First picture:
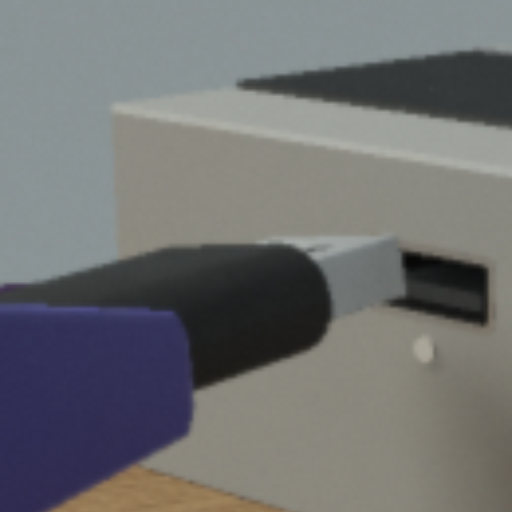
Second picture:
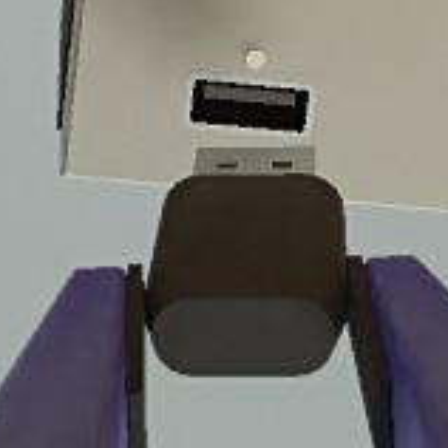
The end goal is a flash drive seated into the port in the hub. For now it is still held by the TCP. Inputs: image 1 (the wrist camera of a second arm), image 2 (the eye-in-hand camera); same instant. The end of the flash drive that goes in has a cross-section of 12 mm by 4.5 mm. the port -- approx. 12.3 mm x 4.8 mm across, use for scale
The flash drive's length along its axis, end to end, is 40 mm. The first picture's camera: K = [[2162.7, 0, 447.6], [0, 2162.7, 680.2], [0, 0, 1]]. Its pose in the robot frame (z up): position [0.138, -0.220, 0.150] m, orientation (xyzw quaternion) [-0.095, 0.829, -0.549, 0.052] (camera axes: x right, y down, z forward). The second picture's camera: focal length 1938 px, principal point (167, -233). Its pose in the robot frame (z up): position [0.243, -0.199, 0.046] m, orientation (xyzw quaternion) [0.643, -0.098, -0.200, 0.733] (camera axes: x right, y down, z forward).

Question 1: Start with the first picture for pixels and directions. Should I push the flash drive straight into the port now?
Not yet. Tilt the flash drive's rear end 3° up in the image and 6° away from the camera, pivoting on its tip. Turn it 9° clockwise, as seen from its rear end. Shift the flash drive 2.9 mm down in the image and 0.7 mm away from the camera. Then push it straight in.
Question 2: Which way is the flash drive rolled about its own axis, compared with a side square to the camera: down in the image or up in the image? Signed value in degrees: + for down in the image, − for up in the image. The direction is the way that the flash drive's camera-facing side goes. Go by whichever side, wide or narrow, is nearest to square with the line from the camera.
+13
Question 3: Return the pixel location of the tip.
(338, 266)
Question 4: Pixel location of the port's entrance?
(428, 284)
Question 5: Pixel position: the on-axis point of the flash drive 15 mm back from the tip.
(212, 306)
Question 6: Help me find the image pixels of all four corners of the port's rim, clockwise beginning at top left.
(369, 242), (489, 266), (488, 327), (369, 301)
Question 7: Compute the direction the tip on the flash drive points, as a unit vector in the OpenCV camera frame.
[0.55, -0.33, 0.77]
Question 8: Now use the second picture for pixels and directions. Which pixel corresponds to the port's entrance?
(249, 106)
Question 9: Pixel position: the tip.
(256, 167)
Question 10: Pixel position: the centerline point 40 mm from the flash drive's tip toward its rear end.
(243, 337)
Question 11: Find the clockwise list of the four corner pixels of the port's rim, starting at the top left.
(194, 78), (310, 89), (304, 133), (189, 122)
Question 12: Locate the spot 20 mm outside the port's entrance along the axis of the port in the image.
(267, 175)
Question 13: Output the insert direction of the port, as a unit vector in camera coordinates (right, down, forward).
[-0.04, -0.16, 0.99]
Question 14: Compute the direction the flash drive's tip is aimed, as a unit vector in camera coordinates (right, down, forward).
[0.07, -0.13, 0.99]
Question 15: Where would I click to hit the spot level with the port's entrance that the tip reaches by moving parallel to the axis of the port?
(248, 132)
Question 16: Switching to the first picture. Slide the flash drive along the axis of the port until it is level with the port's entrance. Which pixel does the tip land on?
(426, 246)
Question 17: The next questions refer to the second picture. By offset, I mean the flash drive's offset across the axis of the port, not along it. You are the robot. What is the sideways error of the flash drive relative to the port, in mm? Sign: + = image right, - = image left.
-0.8 mm
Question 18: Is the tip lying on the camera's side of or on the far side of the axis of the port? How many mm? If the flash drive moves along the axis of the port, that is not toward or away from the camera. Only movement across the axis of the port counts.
far side, 2.8 mm
